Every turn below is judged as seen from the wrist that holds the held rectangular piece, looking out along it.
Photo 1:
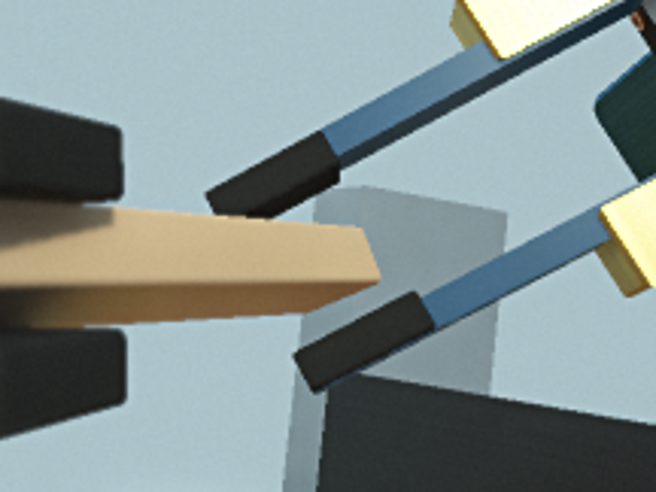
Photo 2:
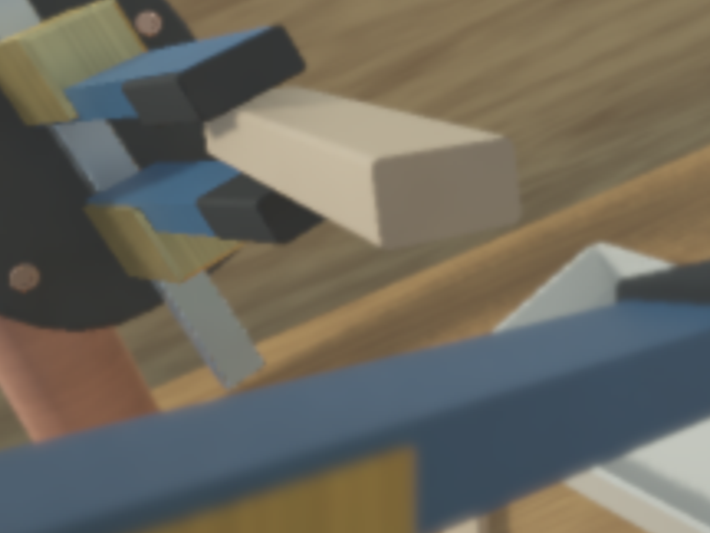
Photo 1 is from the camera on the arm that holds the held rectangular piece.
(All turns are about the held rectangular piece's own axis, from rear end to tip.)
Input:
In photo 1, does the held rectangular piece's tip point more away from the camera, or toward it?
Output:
Away
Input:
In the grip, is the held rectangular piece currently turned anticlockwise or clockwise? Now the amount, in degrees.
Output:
Anticlockwise, 21°
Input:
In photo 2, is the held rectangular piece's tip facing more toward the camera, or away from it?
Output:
Toward
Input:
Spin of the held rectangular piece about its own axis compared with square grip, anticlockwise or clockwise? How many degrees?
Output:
Anticlockwise, 21°
